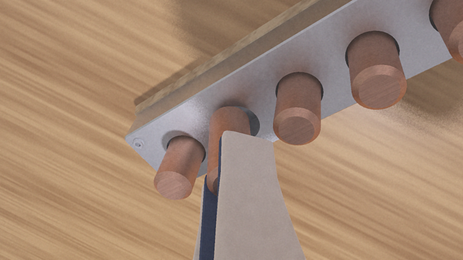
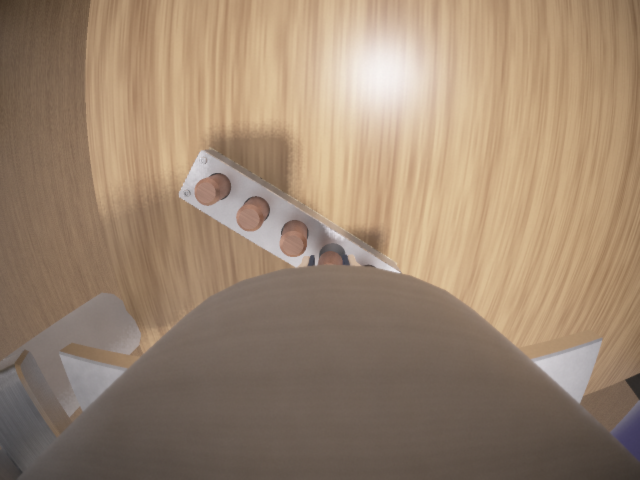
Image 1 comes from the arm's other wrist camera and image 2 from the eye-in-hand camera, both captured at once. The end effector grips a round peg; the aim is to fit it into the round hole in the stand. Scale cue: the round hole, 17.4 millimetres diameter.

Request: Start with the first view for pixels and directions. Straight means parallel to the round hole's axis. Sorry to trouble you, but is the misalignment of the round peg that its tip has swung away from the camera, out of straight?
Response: Yes

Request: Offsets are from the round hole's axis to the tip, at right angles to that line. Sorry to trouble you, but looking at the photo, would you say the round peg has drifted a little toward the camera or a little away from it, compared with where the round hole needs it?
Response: toward

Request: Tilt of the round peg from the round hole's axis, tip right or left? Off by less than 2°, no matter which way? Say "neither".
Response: left

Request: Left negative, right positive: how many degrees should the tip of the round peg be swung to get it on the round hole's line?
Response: 9.7°

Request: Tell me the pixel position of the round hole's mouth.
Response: [238, 124]

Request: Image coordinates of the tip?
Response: [229, 120]

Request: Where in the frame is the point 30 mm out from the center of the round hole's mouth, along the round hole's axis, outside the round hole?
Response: [224, 176]

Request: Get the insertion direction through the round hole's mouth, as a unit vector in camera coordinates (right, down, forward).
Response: [0.17, -0.60, 0.78]

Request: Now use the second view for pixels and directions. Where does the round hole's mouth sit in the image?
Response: [332, 255]

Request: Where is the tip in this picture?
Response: [330, 262]

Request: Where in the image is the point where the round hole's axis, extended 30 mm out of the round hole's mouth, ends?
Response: [336, 275]

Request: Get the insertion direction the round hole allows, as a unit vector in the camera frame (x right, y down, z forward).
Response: [-0.05, -0.30, 0.95]

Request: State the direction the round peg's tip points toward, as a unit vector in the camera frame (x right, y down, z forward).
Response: [0.05, -0.14, 0.99]

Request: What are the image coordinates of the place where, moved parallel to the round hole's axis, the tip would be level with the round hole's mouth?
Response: [330, 261]

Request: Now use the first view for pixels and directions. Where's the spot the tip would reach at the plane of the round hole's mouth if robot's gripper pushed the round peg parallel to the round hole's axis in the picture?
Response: [229, 118]
